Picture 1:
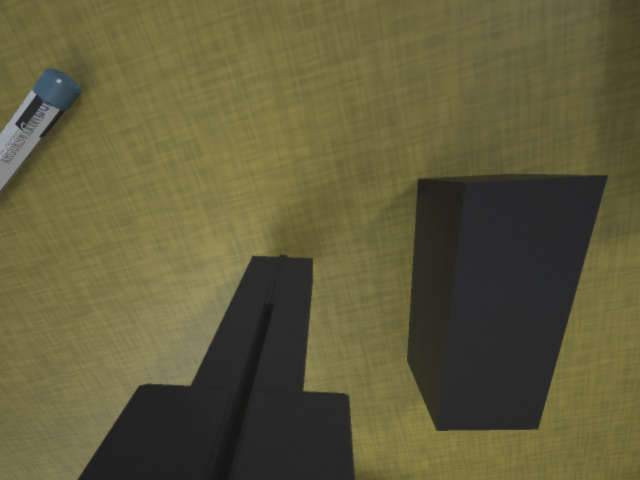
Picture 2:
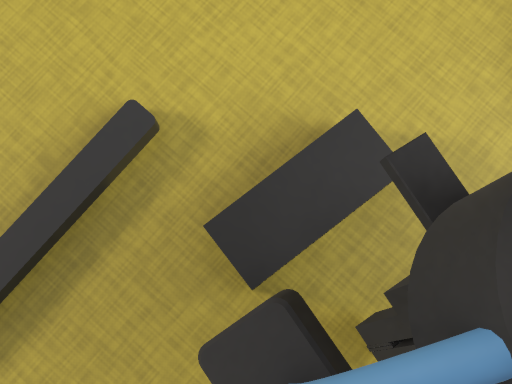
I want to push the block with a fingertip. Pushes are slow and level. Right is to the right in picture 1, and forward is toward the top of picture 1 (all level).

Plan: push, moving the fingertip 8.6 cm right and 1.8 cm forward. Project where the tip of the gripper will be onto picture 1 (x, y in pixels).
(495, 228)

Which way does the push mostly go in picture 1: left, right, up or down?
right

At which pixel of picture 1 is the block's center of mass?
(475, 298)

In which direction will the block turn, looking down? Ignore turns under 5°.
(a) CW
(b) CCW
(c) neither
a
